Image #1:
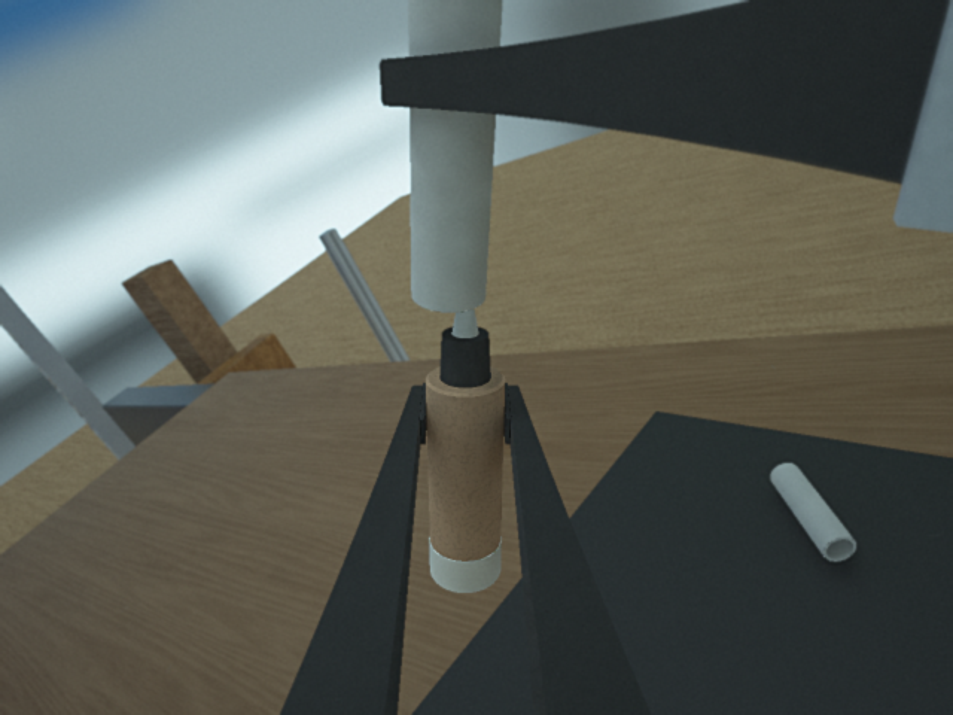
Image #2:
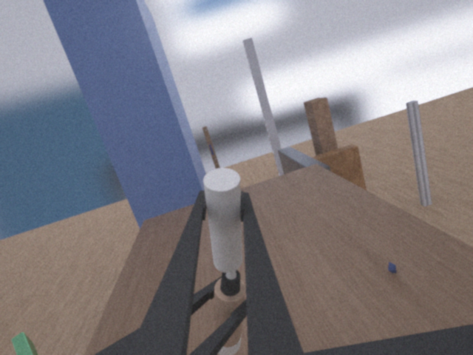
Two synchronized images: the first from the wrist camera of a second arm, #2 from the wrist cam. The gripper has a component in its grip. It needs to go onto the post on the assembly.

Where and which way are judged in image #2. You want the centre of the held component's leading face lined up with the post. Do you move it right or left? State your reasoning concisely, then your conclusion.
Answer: Leading end at (227, 260), post at (231, 266)
Gap along the axis ≈ 1.3 mm
Pushed straight on, it lands at (227, 262)
Its miss has a component of 4.1 px left
Scale that way ≈ 1.82 px/mm
Offset = 4.1 / 1.82 = 2.3 mm
Final answer: Right
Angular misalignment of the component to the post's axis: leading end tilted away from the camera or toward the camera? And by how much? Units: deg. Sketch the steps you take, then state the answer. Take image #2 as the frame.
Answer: If it were straight, the component would be seen about 44° from end-on
It's seen about 36° from end-on
Its rear end leans 44 - 36 = 8° toward the camera, so its leading end points away from the camera
Final answer: 8° away
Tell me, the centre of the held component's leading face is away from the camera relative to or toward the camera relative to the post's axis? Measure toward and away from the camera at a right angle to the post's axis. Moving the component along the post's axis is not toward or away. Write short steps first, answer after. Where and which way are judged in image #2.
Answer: Image #2: leading end at (227, 260), post at (231, 266)
Image #1: leading end at (448, 296), post at (465, 303)
Let g be the gap along the axis, d the offset away from image #2's camera, and s the offset to the right in image #2
s ≈ -2.3 mm
In image #2 it looks 3.0 mm out along the axis: 0.68 g + 0.73 d + 0.01 s = 3.0
In image #1 it looks 1.4 mm out along the axis: 0.95 g + 0.22 d + 0.21 s = 1.4
Solving: g = 1.3 mm, d = 2.9 mm
Final answer: Away
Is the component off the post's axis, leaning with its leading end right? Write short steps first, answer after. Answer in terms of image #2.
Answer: Leading end at (227, 260)
50 mm back along its center line: (222, 192)
If it were straight, that would be at (232, 184)
The difference has a component of 8.7 px left
At about 2.18 px/mm, that's 8.7 / 2.18 = 4.0 mm
Its rear end leans asin(4.0 / 50) = 5° that way, so its leading end points right
Final answer: Yes
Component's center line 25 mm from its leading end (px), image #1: (451, 179)
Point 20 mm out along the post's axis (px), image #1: (465, 208)
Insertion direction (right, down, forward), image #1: [-0.01, 0.92, 0.39]
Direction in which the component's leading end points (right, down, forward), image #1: [-0.04, 0.85, 0.52]
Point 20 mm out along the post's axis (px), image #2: (233, 238)
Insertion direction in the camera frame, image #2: [-0.05, 0.85, 0.52]
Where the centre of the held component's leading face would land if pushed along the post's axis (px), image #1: (448, 302)
